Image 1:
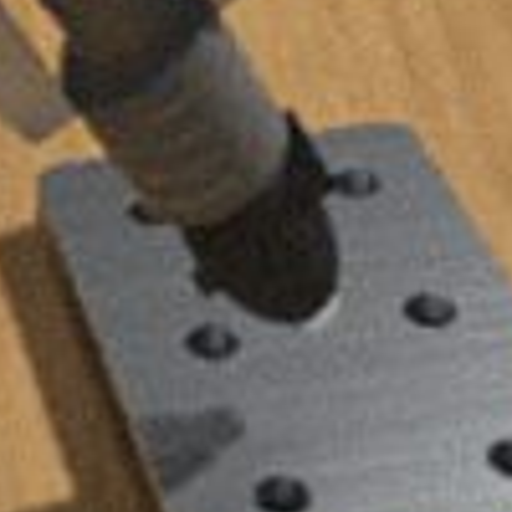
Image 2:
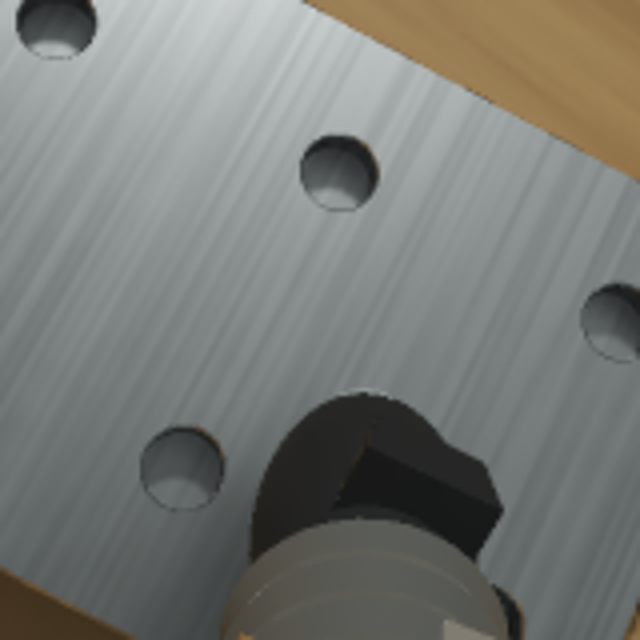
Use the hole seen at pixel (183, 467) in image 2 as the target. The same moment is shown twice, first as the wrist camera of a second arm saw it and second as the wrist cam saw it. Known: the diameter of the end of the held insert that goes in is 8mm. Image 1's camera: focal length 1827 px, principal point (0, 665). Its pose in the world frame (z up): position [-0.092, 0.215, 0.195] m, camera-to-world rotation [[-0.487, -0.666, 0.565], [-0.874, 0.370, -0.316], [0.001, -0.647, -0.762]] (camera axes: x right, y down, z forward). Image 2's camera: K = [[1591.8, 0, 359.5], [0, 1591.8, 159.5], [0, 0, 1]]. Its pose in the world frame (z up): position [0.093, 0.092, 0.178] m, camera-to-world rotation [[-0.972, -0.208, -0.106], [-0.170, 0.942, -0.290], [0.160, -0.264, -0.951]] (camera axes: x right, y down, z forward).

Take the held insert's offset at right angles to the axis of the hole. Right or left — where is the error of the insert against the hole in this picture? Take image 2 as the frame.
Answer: Right

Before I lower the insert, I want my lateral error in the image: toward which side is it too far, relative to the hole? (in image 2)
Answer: The right.
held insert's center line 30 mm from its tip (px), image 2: (363, 591)
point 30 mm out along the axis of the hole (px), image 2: (202, 439)
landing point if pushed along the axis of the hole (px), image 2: (340, 439)
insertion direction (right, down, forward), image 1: [0.00, 0.65, 0.76]

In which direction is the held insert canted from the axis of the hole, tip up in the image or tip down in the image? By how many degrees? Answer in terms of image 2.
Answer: up, 31°

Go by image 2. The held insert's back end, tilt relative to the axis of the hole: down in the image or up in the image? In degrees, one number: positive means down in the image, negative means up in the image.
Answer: 31
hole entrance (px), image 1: (211, 341)
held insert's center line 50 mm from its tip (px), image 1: (170, 98)
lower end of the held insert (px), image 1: (313, 311)
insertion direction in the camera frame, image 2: [-0.16, 0.26, 0.95]
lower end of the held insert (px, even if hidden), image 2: (363, 424)
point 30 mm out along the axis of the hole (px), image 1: (230, 177)
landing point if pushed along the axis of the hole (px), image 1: (300, 387)

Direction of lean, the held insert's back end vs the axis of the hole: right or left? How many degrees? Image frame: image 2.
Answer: left, 8°

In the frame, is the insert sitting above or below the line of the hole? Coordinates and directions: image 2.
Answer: Above
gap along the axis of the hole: 14.5 mm
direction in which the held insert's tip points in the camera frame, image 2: [0.00, -0.27, 0.96]

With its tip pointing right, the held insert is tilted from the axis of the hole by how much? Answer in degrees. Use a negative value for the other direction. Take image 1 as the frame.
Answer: 26

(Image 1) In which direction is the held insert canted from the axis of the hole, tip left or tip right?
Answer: right
